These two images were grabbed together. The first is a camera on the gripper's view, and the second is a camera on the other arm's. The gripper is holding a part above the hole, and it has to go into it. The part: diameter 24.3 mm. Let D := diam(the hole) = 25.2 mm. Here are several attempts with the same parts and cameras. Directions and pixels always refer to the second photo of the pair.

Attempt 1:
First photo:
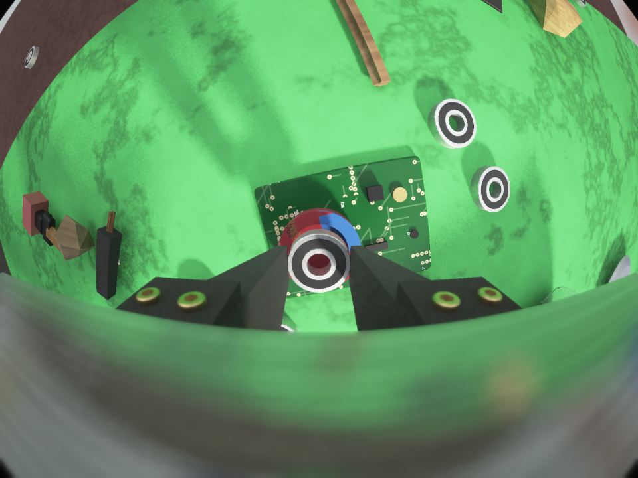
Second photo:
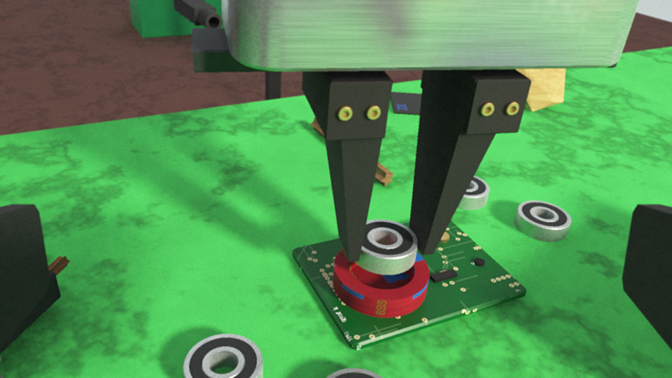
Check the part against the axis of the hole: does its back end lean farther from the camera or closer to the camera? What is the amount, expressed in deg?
0°

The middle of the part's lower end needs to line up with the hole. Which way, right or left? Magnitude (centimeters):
0.03 cm right

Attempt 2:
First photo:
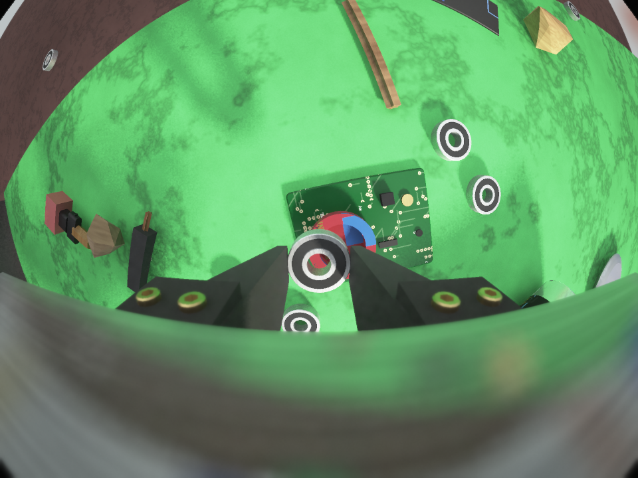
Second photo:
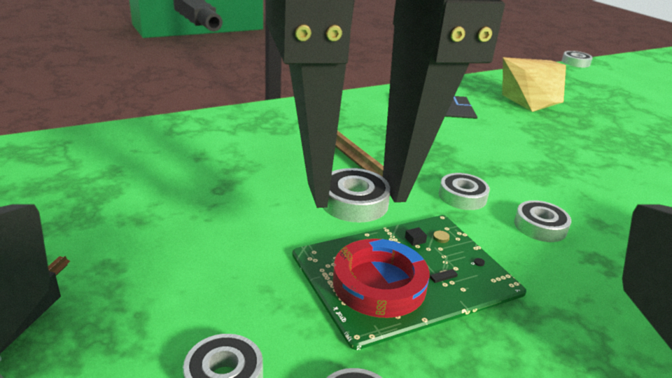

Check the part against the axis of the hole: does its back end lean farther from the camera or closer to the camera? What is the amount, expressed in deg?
0°

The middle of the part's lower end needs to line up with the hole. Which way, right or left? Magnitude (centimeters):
1.29 cm right

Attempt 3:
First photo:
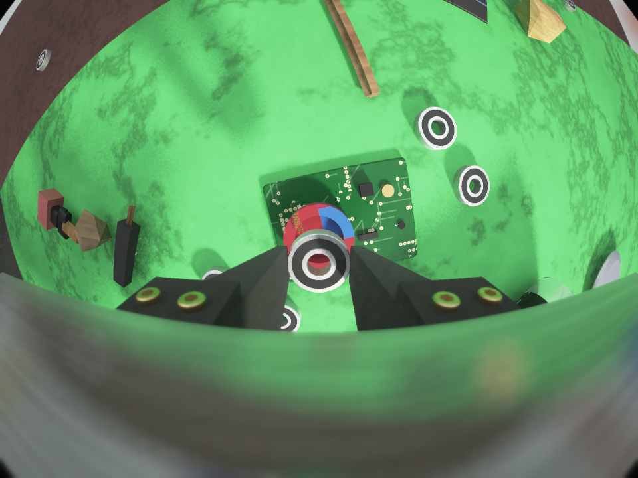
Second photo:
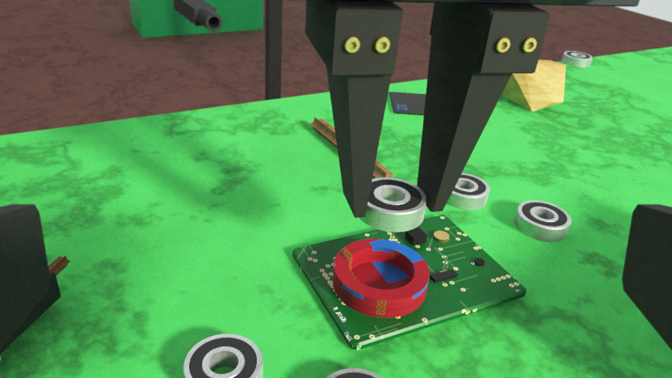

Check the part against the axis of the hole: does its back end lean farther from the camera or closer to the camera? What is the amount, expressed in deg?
0°

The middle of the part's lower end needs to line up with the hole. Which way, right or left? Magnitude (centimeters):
0.00 cm

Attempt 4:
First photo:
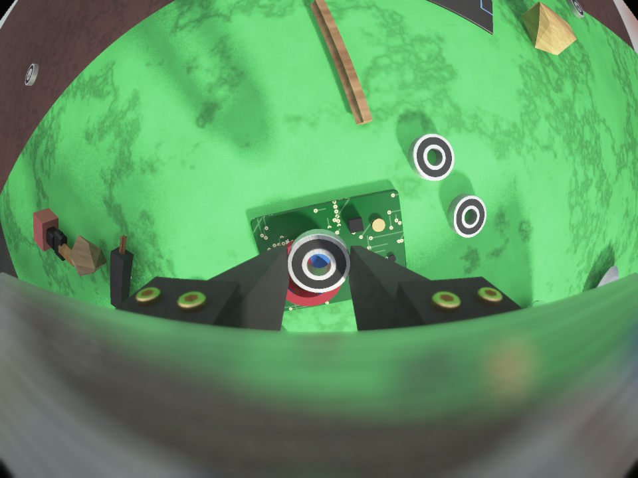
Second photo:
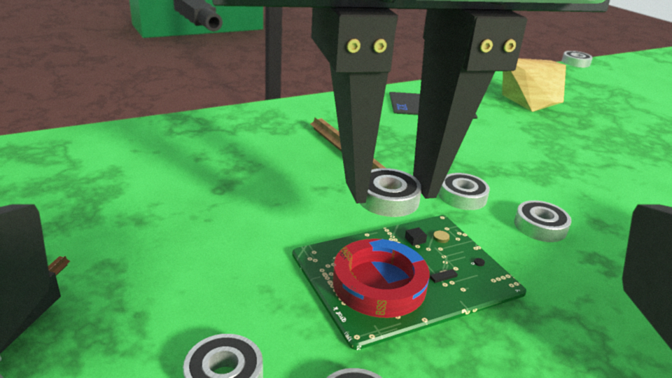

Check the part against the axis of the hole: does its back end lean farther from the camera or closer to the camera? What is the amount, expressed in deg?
0°

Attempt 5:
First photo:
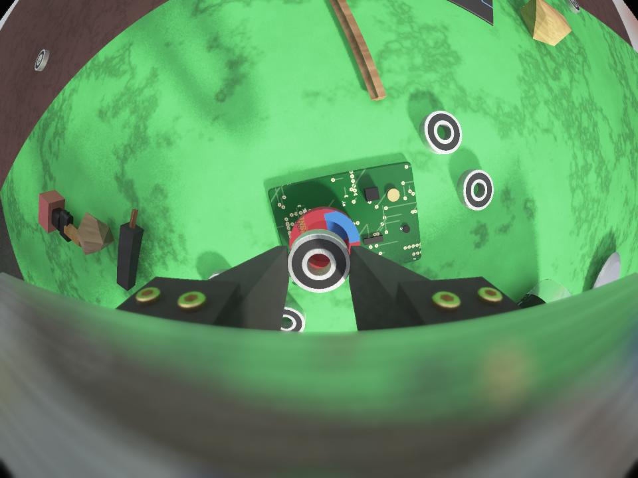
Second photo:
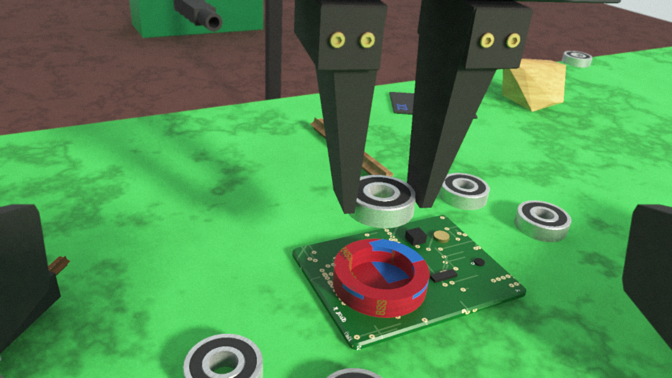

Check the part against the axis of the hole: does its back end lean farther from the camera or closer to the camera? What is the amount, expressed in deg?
1° farther

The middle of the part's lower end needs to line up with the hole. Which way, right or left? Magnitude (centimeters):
0.37 cm right
